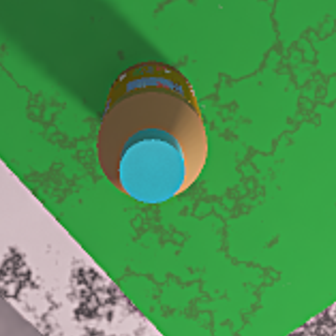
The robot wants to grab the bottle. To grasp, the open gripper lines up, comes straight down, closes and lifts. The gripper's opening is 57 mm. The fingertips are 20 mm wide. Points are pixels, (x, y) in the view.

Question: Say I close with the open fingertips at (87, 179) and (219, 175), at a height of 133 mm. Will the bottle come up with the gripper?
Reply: Yes
